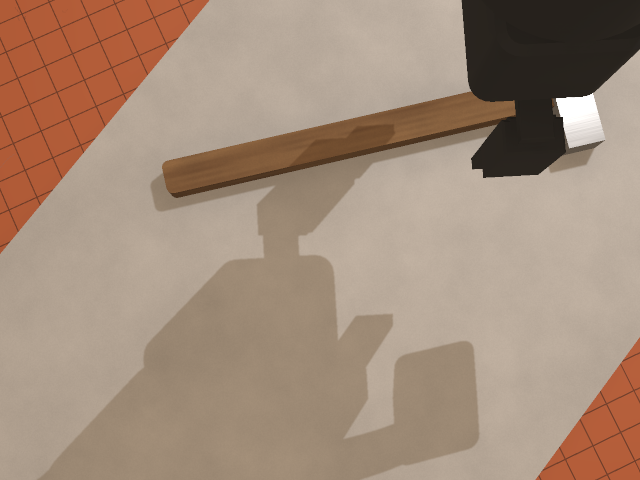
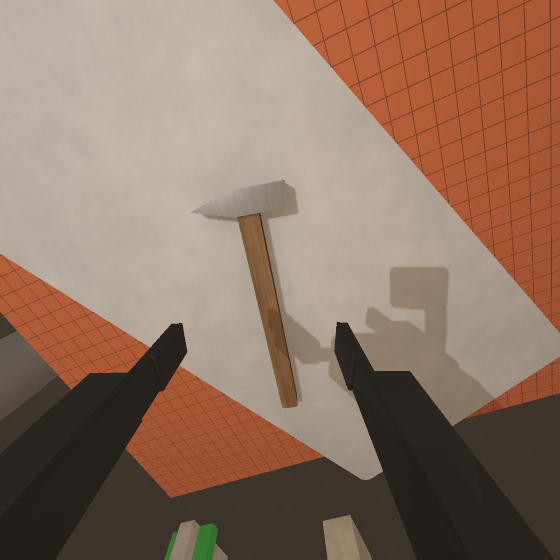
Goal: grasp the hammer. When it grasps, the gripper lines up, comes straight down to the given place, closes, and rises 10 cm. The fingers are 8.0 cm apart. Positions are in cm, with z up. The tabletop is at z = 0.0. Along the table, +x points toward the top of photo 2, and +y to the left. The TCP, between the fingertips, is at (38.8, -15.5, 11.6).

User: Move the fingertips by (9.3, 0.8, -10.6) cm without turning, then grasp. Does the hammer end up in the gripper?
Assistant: No

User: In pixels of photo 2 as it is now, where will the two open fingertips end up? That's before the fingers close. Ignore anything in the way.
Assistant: (211, 170) and (305, 169)

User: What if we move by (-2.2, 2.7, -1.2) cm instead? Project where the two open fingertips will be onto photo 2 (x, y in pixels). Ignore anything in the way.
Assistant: (155, 357) and (284, 356)

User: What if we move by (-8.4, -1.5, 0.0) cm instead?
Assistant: (225, 446) and (347, 446)

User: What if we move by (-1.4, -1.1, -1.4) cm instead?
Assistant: (216, 344) and (346, 344)

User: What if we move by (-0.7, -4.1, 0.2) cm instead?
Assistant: (261, 351) and (410, 350)
